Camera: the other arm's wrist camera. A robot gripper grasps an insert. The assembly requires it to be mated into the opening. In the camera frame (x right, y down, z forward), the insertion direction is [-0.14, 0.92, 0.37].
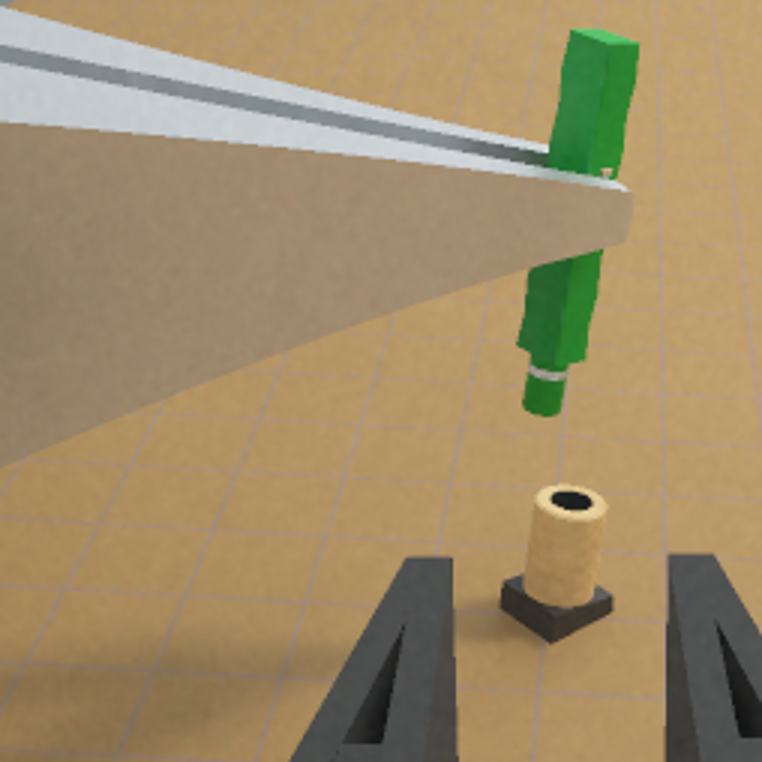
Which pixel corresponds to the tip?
(541, 408)
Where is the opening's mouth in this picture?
(571, 500)
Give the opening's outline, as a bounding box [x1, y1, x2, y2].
[550, 490, 592, 510]
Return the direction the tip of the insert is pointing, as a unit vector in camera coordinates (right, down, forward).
[-0.17, 0.92, 0.35]
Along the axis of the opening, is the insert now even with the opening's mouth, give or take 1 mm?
no
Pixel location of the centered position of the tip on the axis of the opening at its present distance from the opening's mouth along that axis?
(587, 396)
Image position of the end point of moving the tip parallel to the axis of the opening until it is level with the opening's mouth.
(526, 514)
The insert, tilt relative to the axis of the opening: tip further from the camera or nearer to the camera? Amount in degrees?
1° nearer
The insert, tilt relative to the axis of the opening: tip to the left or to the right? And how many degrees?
2° left
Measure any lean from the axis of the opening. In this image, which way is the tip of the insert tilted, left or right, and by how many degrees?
Left, 2 degrees
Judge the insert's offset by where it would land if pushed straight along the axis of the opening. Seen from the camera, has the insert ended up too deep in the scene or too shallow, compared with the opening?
Too shallow
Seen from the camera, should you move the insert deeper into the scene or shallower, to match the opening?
Deeper
